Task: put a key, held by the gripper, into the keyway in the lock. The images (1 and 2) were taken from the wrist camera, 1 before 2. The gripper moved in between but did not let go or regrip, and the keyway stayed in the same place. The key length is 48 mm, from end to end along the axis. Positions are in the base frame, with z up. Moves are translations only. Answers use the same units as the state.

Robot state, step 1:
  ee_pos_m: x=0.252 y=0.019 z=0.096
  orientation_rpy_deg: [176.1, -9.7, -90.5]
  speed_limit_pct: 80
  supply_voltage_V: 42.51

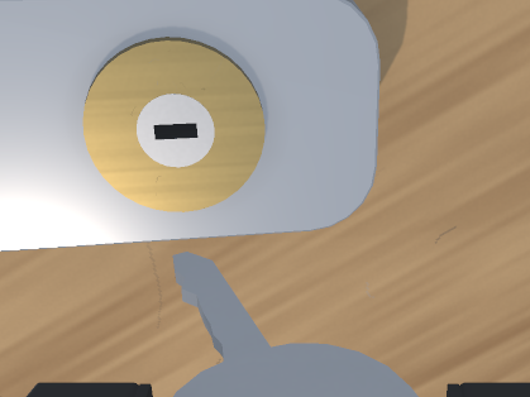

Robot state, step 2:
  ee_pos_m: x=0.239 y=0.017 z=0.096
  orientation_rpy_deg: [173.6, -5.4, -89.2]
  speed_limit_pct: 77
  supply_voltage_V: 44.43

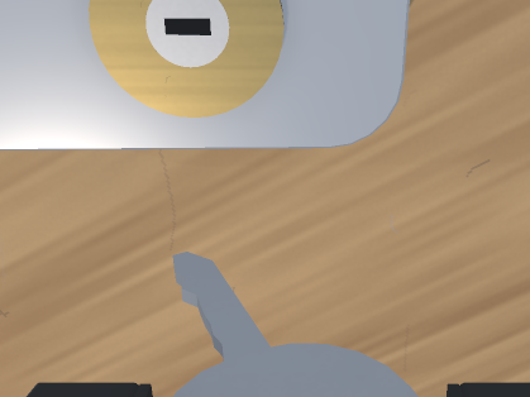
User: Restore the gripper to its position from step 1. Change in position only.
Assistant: x=0.013 y=0.002 z=0.000
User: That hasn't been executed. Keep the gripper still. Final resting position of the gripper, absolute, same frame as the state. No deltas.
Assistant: x=0.239 y=0.017 z=0.096
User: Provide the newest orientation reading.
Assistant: [173.6, -5.4, -89.2]
